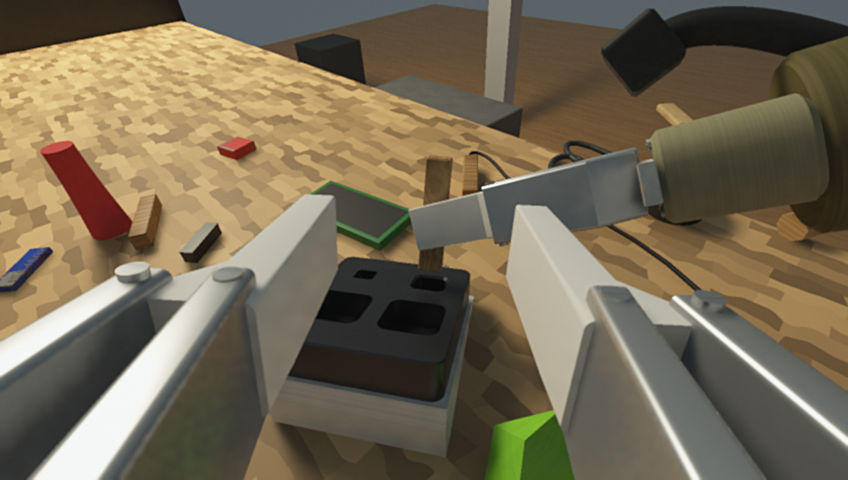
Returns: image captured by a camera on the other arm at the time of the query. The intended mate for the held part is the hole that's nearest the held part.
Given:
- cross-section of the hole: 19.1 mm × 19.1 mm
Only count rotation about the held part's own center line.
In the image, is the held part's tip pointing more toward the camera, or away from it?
Away

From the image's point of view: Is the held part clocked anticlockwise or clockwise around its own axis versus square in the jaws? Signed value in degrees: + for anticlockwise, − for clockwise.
+22.6

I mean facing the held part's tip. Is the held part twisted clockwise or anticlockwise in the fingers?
Clockwise

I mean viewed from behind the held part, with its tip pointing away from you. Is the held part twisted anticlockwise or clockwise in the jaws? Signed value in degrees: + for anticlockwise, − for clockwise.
+22.6
